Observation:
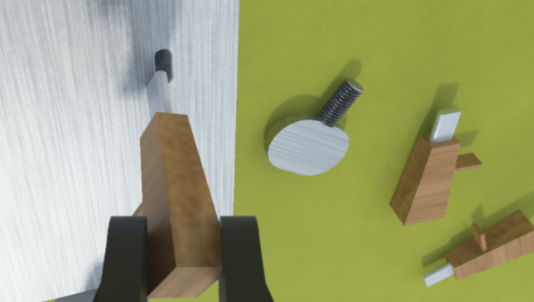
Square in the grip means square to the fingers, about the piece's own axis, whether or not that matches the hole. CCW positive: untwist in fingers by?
+22°
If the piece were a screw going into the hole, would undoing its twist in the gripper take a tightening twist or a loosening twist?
It would take a loosening twist of 22 degrees.
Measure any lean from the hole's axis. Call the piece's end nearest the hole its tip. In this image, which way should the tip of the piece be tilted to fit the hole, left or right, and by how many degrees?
Left, 11 degrees
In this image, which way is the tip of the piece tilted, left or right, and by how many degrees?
Right, 11 degrees
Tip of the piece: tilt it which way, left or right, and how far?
11° to the left
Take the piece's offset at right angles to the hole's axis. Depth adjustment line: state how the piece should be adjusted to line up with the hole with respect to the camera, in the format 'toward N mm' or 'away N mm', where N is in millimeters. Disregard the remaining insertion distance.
toward 1.2 mm
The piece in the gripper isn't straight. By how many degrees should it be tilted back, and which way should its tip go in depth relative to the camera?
15°, tip away from the camera
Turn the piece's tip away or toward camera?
away
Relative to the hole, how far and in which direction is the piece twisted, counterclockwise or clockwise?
It's twisted 20° clockwise.
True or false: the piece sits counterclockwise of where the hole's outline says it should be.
False.
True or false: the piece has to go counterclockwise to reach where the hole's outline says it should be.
True.
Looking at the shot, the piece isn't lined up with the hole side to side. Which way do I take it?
Right
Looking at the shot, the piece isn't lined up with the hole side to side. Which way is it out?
Left
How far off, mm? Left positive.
2.0 mm
